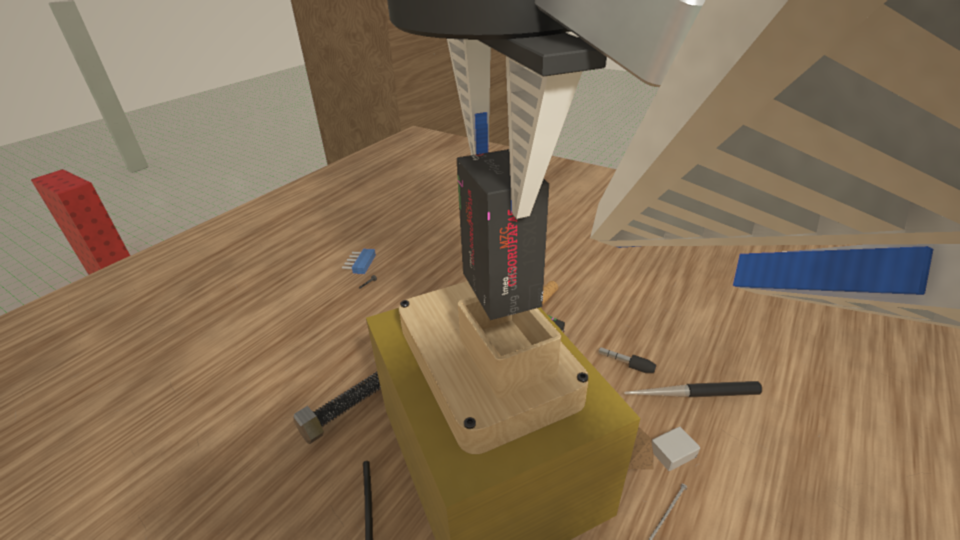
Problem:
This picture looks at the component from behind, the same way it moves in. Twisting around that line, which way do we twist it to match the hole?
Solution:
Counterclockwise.

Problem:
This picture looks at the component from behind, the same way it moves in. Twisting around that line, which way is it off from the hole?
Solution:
Clockwise.

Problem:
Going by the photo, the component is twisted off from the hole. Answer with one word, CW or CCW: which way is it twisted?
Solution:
CW

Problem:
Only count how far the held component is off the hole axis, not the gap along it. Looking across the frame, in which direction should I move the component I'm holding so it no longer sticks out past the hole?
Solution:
To the right.

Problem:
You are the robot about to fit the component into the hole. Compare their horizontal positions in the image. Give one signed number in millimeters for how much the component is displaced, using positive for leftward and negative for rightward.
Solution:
+3 mm
